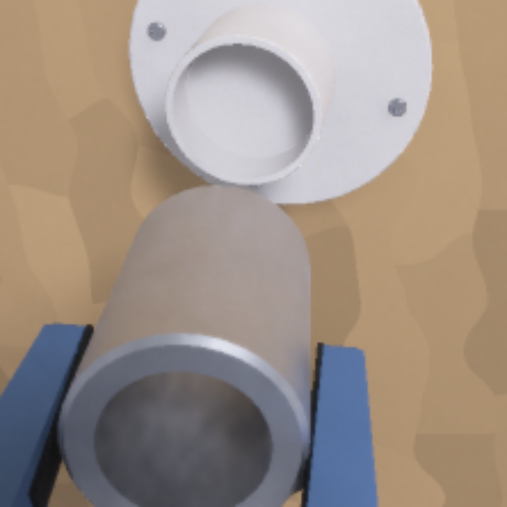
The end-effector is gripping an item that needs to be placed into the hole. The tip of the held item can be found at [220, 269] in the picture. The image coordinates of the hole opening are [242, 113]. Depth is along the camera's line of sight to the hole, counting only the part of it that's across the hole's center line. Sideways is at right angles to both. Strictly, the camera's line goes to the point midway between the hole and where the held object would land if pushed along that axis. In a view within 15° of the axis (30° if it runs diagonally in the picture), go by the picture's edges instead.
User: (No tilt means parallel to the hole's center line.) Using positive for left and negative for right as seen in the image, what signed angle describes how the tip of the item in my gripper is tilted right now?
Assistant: 5°

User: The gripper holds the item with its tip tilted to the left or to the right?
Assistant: The tip is tilted to the left.

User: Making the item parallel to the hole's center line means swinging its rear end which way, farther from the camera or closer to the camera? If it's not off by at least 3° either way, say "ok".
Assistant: Farther

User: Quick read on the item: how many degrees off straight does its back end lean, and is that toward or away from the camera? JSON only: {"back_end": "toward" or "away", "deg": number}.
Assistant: {"back_end": "toward", "deg": 7}

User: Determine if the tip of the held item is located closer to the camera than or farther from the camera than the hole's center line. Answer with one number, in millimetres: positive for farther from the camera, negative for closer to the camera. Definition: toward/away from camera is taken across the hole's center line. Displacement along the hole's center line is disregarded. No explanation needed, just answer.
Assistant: 7

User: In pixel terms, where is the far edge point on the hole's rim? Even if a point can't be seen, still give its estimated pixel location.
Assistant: [215, 170]

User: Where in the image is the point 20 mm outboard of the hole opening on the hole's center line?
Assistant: [225, 144]

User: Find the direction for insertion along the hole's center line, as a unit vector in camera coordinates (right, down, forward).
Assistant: [0.12, -0.42, 0.90]

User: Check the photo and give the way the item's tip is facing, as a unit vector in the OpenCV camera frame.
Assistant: [-0.01, -0.36, 0.93]

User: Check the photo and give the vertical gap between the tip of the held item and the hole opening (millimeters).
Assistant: 58 mm

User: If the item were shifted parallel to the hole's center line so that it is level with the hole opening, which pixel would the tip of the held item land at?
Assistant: [270, 153]

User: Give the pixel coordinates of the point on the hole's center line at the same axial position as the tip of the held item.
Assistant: [183, 219]
